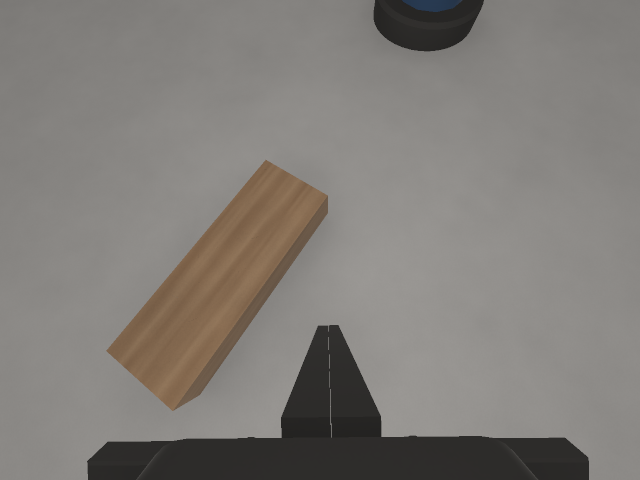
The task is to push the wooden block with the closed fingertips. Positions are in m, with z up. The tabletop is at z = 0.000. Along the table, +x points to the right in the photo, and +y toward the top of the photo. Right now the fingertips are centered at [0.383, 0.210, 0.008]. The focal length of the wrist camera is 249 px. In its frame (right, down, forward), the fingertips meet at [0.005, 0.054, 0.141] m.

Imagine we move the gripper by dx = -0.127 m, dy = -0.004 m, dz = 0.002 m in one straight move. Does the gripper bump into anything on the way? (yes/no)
yes

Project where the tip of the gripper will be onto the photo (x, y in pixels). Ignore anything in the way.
[105, 342]

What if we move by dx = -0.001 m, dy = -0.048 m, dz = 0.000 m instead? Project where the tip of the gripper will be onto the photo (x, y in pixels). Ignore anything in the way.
[327, 435]

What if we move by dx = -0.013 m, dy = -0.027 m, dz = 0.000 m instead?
[305, 389]
